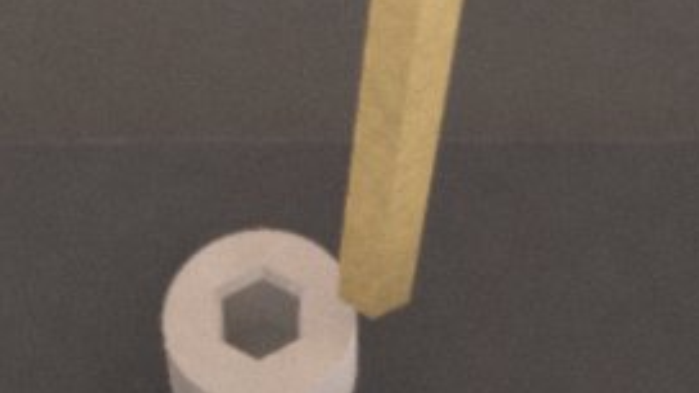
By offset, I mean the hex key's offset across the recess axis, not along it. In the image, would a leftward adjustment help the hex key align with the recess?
Yes
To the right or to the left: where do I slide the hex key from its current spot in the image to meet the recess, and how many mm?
To the left, 6 mm
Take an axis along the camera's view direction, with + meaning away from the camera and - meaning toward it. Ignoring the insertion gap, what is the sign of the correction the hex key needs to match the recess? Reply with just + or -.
-
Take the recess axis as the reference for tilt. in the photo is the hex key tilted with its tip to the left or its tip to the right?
left
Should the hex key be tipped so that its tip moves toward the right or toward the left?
Its tip should move toward the right.
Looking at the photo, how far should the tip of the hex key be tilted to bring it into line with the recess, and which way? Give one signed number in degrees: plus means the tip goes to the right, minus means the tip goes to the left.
4°
